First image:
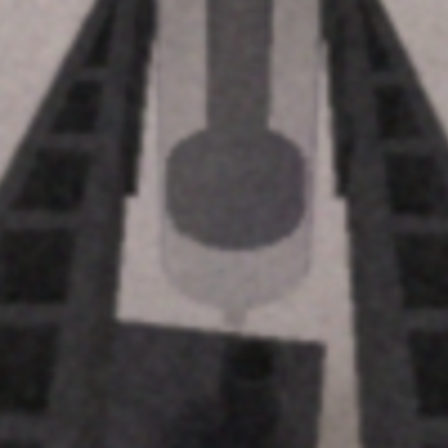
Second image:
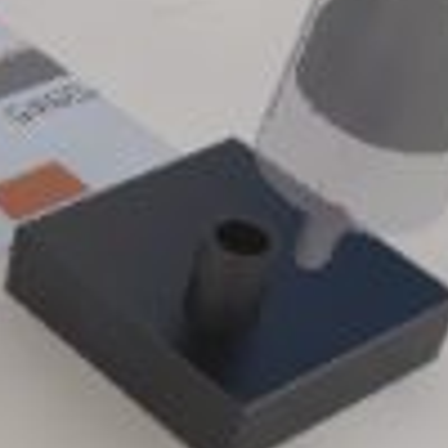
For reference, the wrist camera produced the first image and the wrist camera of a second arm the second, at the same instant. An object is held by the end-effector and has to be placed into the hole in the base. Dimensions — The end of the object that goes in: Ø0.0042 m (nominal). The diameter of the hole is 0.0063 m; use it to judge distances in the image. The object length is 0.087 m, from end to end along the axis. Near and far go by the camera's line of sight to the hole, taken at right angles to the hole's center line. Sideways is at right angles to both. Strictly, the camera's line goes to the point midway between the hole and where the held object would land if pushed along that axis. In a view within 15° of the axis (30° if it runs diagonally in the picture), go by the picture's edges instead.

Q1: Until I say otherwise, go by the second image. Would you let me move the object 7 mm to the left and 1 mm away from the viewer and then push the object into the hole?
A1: No. Tilt the object's back end 5° to the left, pivoting on its tip. Then make that move, and guide it straight in.
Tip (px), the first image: [234, 319]
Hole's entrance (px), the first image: [253, 362]
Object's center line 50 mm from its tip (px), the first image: [238, 21]
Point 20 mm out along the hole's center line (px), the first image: [261, 262]
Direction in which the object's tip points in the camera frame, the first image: [-0.02, 0.84, 0.54]
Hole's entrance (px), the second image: [242, 237]
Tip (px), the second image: [308, 258]
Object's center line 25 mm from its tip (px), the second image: [400, 65]
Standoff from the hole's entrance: 0 mm
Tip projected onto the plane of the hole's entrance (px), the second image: [308, 261]
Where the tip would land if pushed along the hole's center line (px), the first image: [234, 321]

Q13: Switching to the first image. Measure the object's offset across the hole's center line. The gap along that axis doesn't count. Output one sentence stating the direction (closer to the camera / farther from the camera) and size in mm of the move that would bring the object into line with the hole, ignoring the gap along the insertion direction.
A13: Move it 7 mm closer to the camera.

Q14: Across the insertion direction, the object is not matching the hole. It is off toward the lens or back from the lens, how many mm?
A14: Back from the lens, 7 mm.
